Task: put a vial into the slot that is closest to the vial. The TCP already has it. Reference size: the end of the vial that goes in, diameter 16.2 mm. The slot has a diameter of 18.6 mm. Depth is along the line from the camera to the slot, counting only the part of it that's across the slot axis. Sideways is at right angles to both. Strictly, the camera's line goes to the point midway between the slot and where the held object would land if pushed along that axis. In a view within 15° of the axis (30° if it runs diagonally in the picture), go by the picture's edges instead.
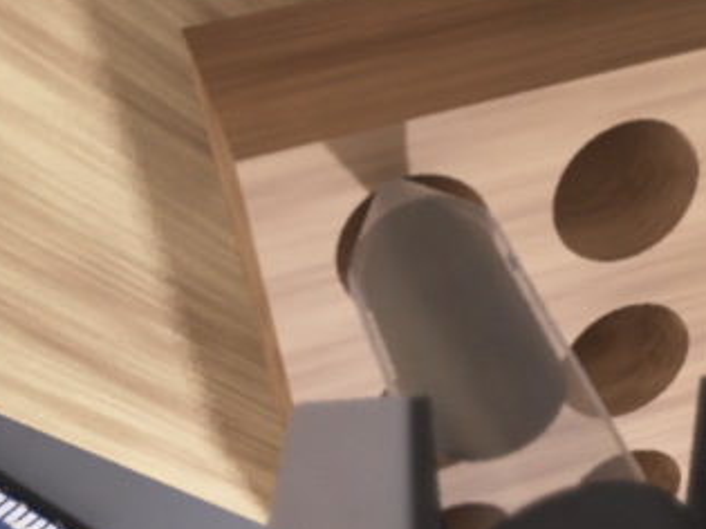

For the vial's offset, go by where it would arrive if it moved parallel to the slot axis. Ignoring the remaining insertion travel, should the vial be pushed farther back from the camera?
Yes.
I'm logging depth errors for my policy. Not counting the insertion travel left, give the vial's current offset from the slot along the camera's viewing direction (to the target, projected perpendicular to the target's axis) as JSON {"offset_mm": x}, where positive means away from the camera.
{"offset_mm": -8}
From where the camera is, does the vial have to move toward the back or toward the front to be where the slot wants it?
back
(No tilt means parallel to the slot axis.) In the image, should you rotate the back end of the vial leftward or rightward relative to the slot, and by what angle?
Rightward, 3°
